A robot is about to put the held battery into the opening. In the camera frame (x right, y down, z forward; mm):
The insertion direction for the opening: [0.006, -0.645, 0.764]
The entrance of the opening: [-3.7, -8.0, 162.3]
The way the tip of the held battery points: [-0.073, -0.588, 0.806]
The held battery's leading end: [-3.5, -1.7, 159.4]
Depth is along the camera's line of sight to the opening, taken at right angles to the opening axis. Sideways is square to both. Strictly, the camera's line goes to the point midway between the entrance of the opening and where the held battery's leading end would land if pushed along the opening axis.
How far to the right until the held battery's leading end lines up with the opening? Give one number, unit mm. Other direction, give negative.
-0.4

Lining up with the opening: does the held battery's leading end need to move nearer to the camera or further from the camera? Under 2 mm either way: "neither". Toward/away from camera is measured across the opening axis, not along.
nearer

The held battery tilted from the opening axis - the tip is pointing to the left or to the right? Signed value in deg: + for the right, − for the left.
-4

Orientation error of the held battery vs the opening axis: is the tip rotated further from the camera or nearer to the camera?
further
